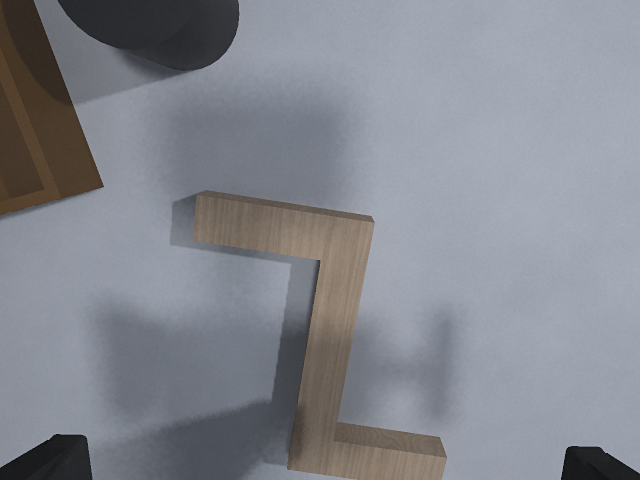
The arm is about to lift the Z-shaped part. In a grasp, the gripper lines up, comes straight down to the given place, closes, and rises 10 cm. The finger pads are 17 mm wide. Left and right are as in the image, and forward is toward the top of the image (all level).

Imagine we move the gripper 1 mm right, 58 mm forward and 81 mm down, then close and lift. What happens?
It slips out as the fingers close.

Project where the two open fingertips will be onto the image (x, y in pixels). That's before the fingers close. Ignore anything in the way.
(189, 176) and (472, 179)

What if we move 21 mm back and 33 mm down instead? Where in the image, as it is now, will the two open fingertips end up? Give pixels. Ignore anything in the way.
(156, 450) and (495, 458)

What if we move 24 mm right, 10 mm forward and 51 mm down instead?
(240, 331) and (559, 337)
